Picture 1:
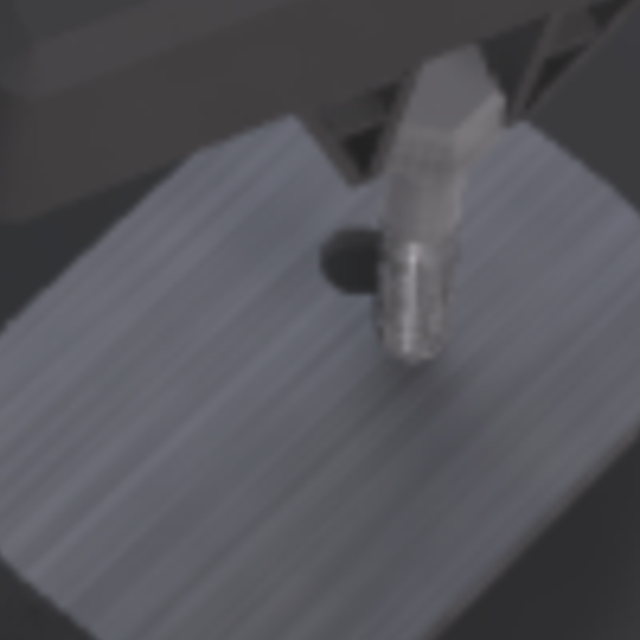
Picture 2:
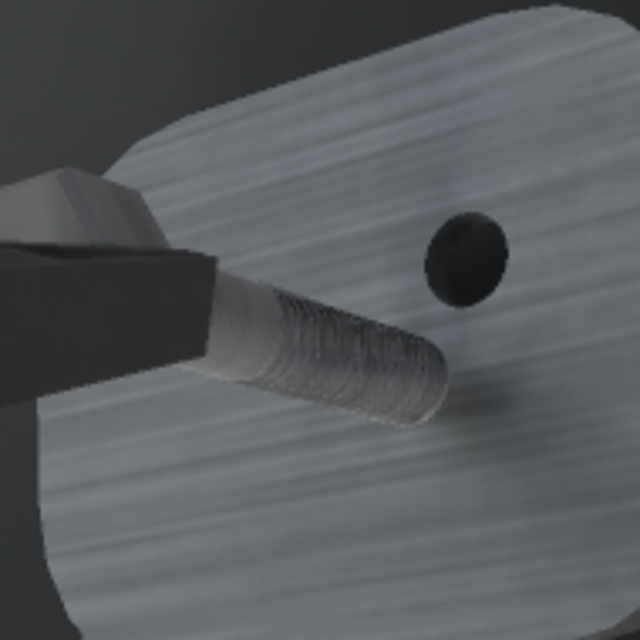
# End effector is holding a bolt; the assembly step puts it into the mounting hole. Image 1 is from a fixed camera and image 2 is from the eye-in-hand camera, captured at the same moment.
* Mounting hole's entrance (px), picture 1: (359, 261)
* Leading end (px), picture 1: (411, 328)
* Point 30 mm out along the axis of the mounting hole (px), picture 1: (367, 105)
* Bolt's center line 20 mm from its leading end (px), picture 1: (419, 226)
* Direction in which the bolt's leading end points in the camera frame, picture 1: [-0.03, 0.57, 0.82]
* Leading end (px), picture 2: (411, 382)
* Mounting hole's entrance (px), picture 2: (465, 259)
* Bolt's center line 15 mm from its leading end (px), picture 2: (305, 350)
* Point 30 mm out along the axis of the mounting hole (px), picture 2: (249, 173)
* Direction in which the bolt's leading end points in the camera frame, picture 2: [0.61, 0.20, 0.76]
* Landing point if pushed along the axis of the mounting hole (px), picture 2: (434, 389)
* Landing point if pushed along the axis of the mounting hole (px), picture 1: (410, 346)
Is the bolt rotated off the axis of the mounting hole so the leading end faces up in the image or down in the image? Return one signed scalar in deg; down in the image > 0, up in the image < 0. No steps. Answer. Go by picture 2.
0
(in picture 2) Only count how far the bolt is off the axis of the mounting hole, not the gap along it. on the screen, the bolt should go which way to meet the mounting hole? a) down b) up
b
